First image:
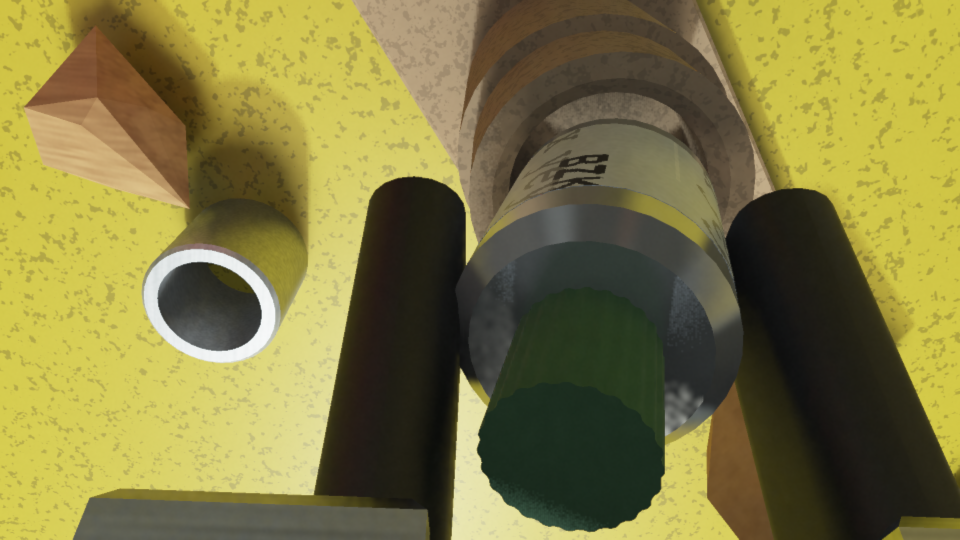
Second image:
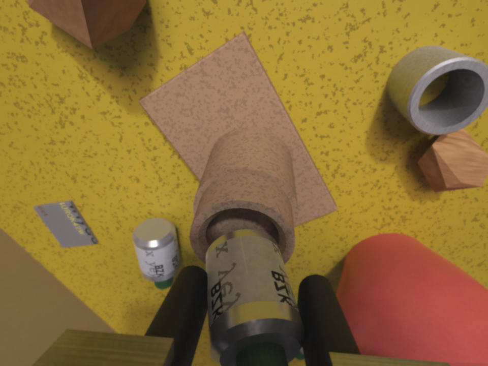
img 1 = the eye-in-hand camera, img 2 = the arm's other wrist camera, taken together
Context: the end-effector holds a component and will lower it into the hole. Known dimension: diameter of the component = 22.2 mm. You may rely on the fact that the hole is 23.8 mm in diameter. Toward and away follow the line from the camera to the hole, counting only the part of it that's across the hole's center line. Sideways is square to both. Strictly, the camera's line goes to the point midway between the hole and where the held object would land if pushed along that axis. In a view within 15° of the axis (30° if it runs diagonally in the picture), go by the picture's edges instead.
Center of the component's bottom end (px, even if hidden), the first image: (612, 211)
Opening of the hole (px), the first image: (610, 197)
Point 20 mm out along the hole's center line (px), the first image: (642, 277)
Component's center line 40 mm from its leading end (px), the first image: (572, 434)
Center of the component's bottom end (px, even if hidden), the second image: (241, 251)
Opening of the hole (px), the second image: (241, 242)
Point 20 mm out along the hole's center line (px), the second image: (235, 297)
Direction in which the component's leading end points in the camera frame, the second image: [-0.13, -0.57, 0.81]
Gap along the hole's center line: 3.9 mm
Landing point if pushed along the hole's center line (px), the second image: (242, 242)
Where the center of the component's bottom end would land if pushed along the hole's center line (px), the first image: (607, 199)
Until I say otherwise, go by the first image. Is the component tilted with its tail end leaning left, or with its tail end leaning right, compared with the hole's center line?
Left
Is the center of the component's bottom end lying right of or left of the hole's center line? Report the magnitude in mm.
Left, 0.4 mm
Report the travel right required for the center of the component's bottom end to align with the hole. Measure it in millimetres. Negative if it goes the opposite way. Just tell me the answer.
0.4
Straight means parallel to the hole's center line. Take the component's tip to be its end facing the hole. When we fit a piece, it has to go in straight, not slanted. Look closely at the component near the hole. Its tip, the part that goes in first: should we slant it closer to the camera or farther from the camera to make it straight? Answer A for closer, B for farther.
A
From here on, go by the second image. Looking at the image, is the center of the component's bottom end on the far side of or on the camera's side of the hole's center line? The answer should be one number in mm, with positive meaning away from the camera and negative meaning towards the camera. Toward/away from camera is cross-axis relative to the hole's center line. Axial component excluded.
-0.2
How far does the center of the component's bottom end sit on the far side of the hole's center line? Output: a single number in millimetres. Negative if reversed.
-0.2
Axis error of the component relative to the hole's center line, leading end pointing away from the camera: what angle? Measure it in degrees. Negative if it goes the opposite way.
-0.8
